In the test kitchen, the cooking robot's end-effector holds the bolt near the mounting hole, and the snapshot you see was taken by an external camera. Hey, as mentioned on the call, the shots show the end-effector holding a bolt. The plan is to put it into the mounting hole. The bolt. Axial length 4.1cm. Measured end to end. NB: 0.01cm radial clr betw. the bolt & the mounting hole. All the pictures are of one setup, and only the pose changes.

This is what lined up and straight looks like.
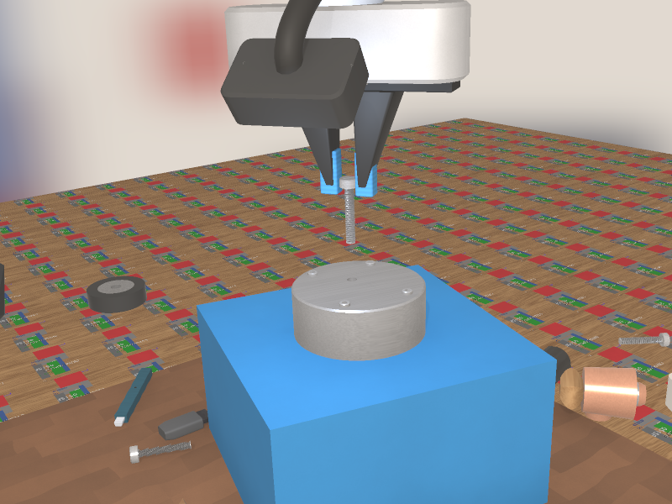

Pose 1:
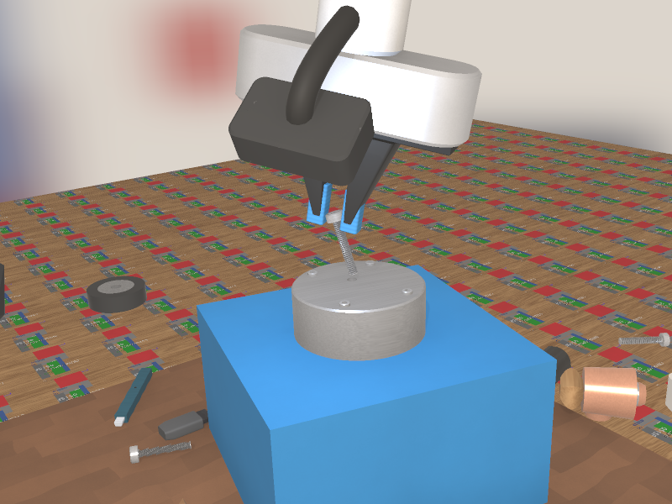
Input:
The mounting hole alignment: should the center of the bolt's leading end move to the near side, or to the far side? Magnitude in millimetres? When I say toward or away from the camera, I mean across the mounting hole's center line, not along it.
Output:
0.2 mm to the far side
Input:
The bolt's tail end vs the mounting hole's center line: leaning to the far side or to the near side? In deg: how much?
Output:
7° to the far side
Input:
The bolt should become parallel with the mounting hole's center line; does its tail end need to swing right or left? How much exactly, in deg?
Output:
16° right
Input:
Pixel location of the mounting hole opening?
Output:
(351, 279)
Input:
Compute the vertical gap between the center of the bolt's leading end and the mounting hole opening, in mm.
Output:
3.7

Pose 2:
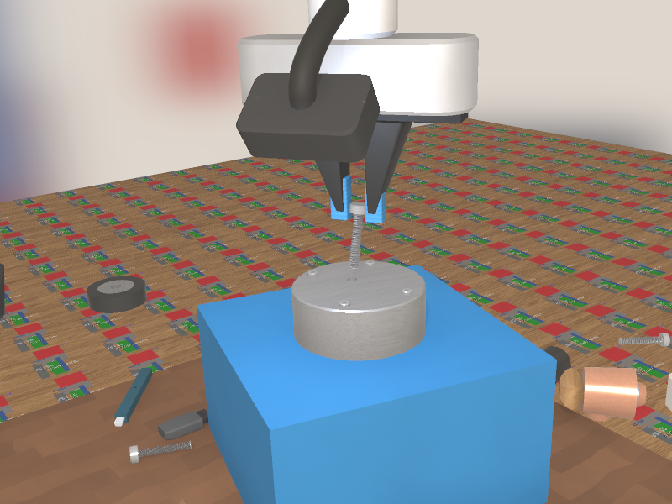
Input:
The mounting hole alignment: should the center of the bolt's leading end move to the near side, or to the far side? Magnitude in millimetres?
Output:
2.9 mm to the near side
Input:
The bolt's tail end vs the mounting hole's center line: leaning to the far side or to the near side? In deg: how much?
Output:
4° to the far side
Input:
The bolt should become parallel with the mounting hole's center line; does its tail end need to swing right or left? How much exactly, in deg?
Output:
7° left
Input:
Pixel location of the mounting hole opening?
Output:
(351, 279)
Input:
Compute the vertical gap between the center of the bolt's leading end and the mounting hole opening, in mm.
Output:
6.7

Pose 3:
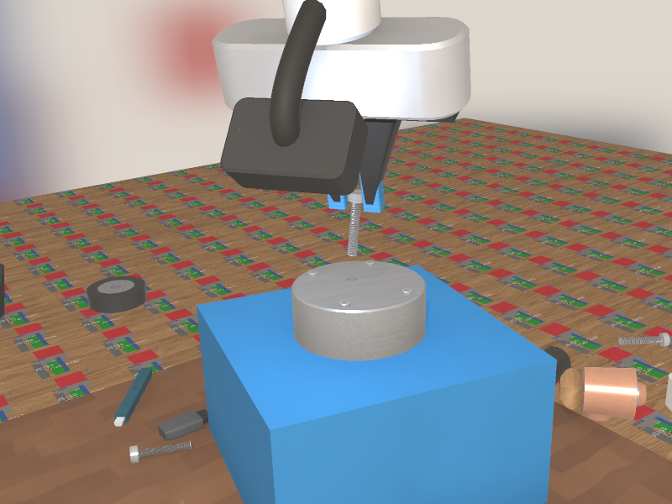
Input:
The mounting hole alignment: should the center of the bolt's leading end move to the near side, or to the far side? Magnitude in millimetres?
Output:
1.1 mm to the near side
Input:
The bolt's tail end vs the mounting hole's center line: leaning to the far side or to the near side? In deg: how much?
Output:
2° to the near side
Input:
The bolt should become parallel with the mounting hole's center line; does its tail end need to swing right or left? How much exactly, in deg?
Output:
6° left
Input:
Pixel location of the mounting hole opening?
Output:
(351, 279)
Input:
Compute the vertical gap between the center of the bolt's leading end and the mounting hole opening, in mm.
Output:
15.9

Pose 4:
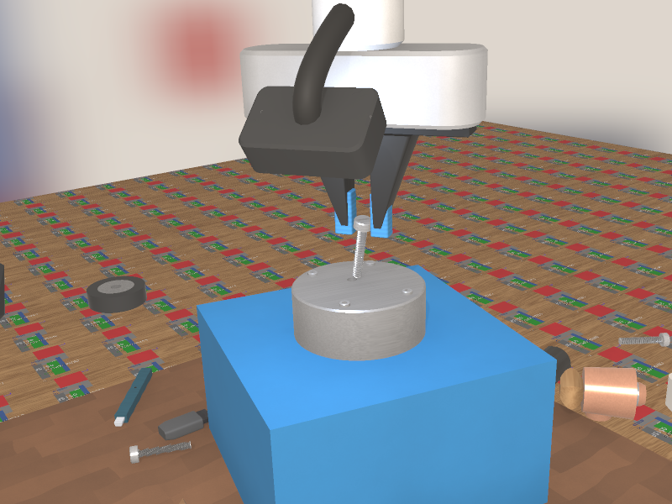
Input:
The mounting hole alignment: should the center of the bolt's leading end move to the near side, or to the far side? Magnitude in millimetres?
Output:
1.1 mm to the far side
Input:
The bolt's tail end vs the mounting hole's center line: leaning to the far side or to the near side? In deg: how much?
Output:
14° to the near side
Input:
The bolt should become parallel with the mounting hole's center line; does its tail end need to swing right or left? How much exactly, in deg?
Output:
7° left
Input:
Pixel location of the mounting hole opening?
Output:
(351, 279)
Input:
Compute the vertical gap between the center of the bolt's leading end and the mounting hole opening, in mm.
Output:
3.1

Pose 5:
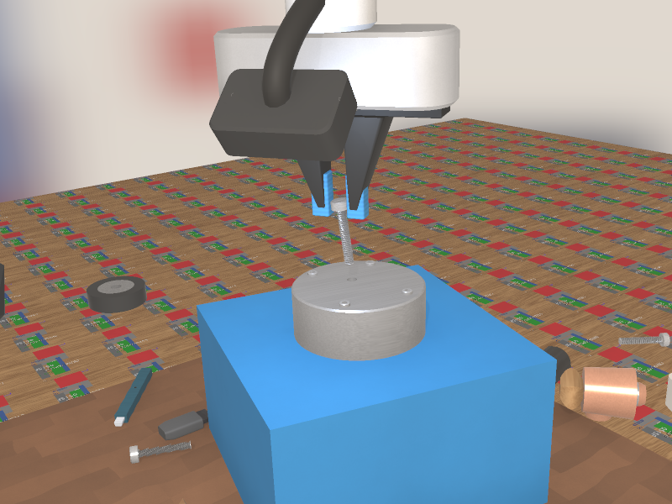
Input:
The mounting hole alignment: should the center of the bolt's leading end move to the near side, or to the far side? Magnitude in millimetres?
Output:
3.5 mm to the far side
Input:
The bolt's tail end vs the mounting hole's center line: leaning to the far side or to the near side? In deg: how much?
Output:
0°
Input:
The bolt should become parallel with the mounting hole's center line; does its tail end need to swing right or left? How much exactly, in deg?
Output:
7° right
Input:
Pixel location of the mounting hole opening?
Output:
(351, 279)
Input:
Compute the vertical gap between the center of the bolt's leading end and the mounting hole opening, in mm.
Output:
12.1

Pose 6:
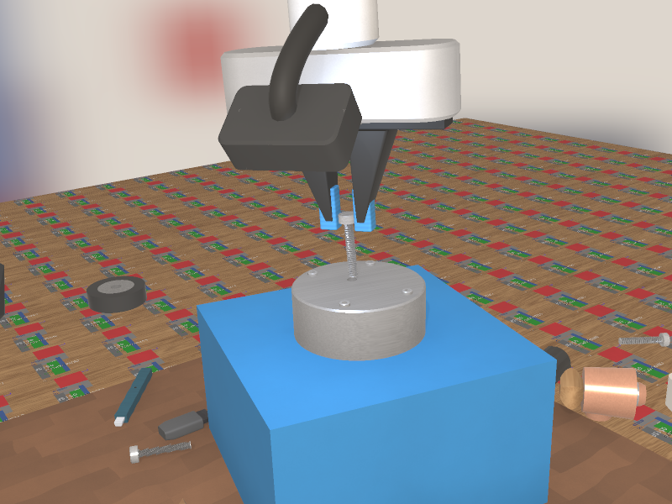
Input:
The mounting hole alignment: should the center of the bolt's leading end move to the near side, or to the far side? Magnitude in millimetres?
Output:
0.9 mm to the near side
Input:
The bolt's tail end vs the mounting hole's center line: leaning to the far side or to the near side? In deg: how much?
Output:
1° to the far side
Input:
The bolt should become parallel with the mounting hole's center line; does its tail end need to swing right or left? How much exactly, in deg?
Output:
4° right
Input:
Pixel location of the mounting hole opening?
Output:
(351, 279)
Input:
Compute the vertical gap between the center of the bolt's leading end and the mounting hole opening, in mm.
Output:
1.8

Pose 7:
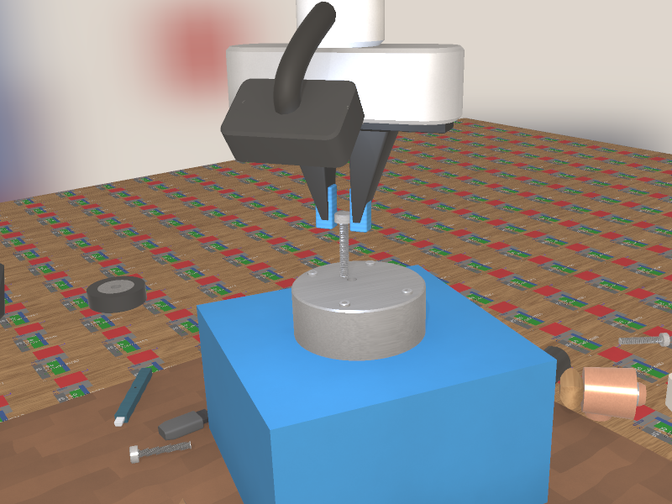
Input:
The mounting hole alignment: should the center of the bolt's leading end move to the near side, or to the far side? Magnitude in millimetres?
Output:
1.9 mm to the near side
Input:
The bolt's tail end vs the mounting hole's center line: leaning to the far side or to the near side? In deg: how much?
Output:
2° to the far side
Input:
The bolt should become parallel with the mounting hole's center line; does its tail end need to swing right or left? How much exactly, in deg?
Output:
1° left
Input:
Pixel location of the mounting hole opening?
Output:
(351, 279)
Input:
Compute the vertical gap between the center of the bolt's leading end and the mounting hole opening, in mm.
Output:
1.6
